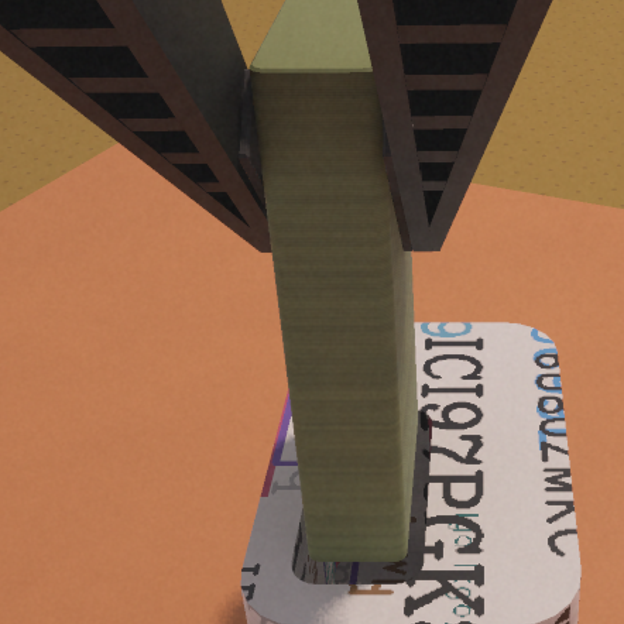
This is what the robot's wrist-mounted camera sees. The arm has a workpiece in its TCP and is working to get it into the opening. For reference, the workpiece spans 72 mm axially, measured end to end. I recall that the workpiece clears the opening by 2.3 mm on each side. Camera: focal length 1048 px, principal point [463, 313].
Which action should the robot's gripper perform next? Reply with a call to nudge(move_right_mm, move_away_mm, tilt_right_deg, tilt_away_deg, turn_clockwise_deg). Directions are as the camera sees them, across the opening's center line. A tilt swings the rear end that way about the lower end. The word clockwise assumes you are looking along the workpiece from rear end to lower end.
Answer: nudge(-0.1, -1.3, 0, 0, 0)
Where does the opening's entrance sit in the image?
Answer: [367, 487]
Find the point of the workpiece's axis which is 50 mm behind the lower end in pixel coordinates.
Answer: [345, 185]
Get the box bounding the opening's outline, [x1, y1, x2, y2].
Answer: [286, 408, 433, 584]
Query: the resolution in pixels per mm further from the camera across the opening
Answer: 4.4
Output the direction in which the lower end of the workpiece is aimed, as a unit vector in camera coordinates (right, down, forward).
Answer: [0.01, 0.84, 0.54]
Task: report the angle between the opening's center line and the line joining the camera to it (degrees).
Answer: 48°
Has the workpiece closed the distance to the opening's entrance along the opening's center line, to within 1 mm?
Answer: yes
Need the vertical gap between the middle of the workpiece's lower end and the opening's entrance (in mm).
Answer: 0.2 mm
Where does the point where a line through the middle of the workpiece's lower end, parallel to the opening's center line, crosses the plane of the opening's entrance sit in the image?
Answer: [367, 481]
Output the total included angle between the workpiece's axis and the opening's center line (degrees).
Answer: 0°
